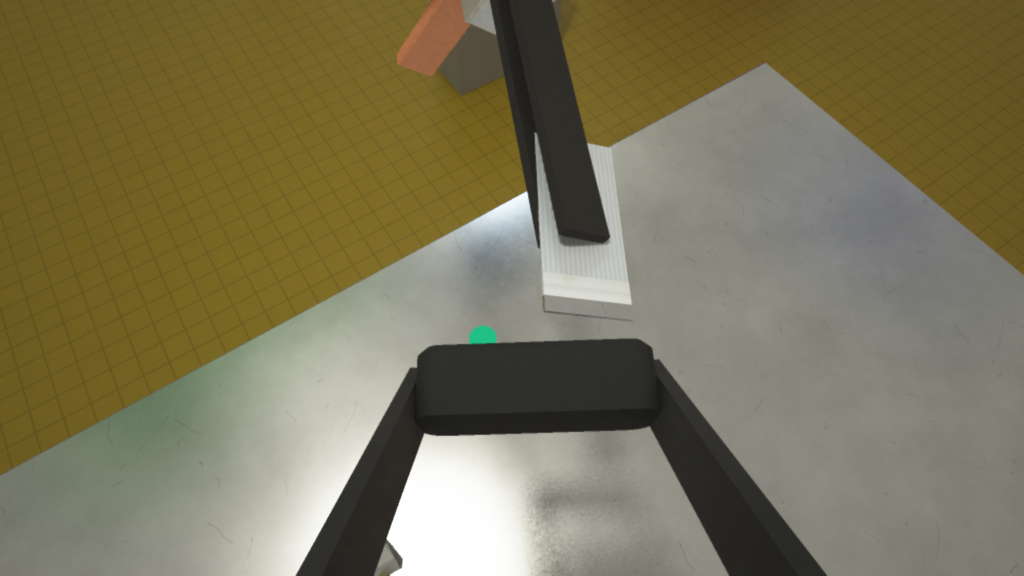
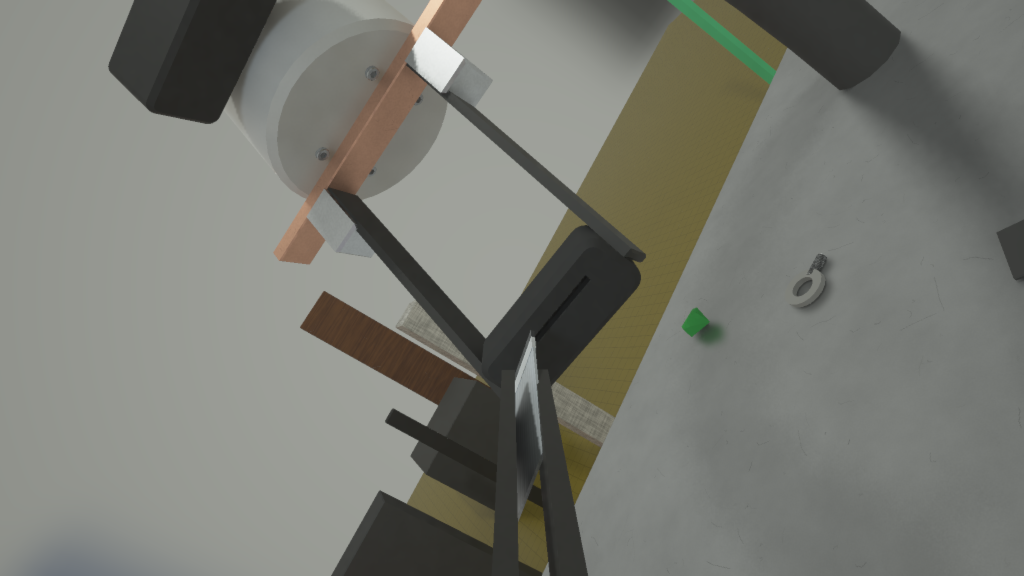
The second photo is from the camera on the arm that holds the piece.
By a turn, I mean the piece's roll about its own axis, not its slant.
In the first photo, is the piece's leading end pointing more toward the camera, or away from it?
Toward

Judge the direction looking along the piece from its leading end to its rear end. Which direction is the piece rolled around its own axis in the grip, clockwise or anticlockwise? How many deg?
Anticlockwise, 18 degrees

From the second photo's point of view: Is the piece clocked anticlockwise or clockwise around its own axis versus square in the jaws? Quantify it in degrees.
Clockwise, 18 degrees

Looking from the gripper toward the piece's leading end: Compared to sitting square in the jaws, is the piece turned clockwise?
Yes
